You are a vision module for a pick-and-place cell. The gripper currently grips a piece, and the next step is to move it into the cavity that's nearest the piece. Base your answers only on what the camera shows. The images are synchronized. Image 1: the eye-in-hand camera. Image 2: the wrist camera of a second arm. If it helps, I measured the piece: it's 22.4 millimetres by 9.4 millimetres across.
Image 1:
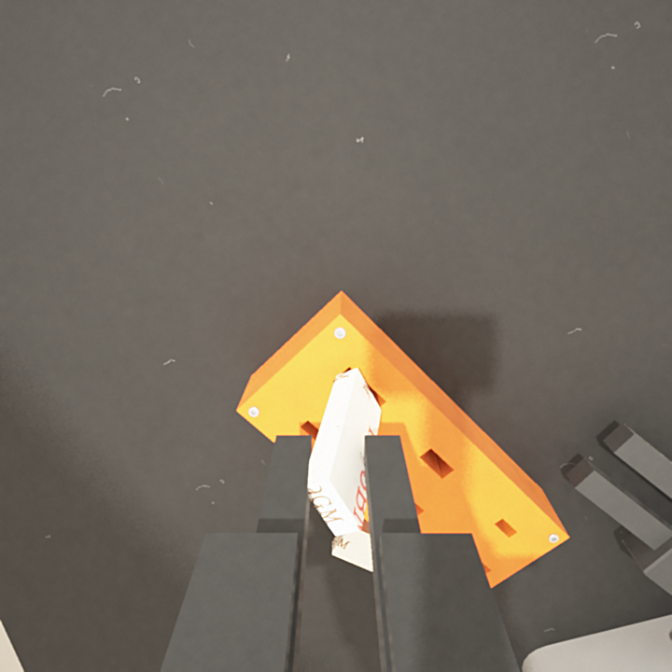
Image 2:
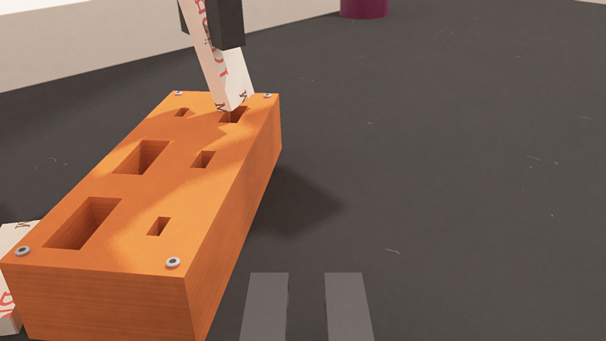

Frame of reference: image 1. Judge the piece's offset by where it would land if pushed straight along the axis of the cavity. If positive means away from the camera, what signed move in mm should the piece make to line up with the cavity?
+3 mm
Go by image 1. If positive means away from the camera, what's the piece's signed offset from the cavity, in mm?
-3 mm
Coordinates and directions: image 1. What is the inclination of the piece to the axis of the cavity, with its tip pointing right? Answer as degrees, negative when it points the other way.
9.3
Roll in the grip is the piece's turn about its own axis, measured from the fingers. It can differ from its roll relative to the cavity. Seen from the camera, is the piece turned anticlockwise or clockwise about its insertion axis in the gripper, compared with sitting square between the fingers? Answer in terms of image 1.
Anticlockwise
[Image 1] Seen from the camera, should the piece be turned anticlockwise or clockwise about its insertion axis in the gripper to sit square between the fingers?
Clockwise
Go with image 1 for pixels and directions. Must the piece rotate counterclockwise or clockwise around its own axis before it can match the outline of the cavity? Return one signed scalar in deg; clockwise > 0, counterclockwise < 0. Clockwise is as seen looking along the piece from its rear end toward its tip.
-18.0
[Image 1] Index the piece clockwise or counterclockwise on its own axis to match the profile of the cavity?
Counterclockwise
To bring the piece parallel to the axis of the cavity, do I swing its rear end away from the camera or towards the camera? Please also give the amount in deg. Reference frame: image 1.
8.6° towards
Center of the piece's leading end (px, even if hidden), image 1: (359, 392)
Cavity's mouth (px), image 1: (359, 391)
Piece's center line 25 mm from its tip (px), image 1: (350, 431)
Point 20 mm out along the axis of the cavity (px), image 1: (360, 415)
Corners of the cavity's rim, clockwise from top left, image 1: (332, 381), (349, 366), (386, 401), (369, 416)
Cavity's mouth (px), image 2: (233, 113)
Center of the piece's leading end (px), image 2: (236, 103)
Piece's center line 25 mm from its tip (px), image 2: (221, 57)
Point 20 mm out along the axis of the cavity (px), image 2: (229, 77)
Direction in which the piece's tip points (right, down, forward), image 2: [0.24, 0.86, 0.45]
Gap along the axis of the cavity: 5 mm
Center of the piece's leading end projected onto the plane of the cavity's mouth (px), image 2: (237, 112)
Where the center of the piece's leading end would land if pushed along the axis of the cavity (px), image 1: (359, 386)
